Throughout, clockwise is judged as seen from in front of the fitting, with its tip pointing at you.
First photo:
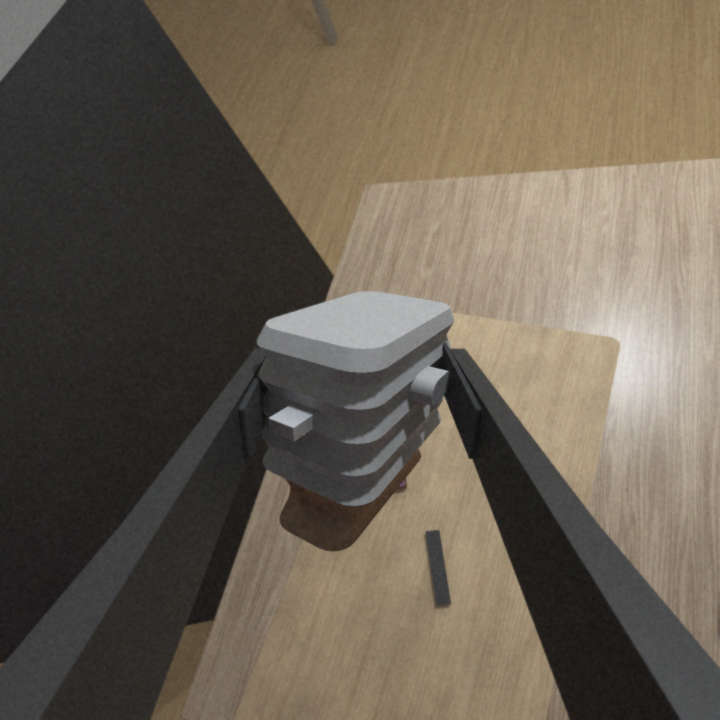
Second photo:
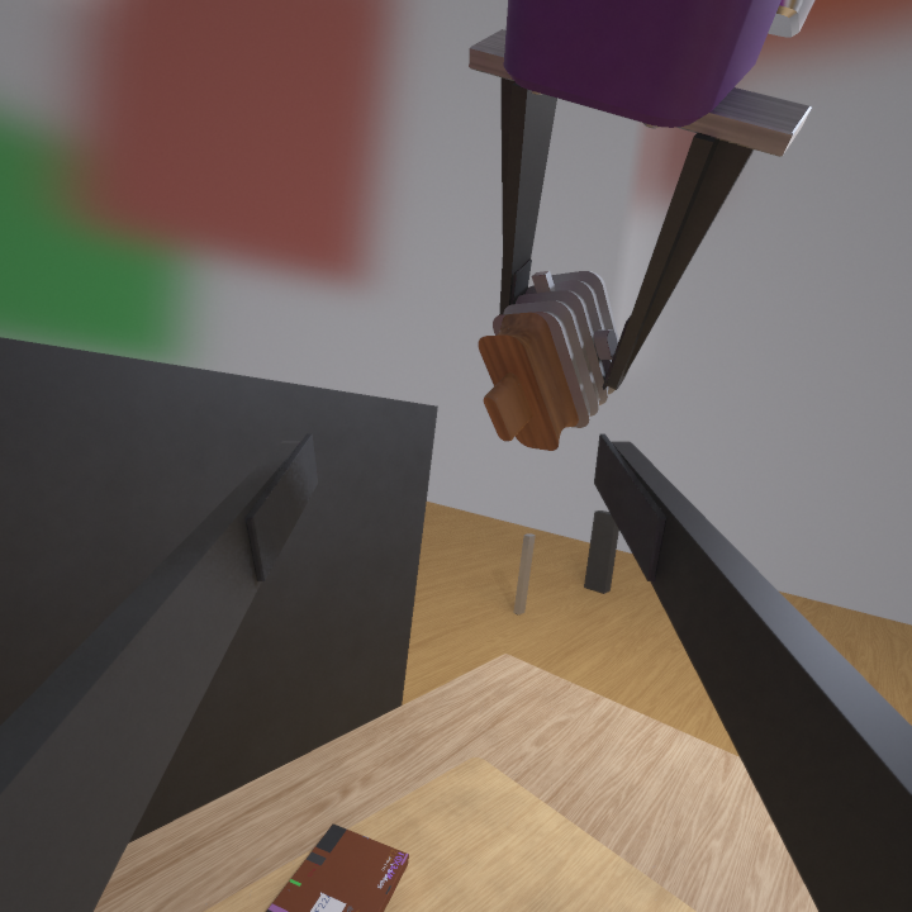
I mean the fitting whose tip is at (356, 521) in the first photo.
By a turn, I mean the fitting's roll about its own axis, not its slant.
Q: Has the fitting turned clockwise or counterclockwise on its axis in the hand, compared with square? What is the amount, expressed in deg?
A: Counterclockwise, 31 degrees
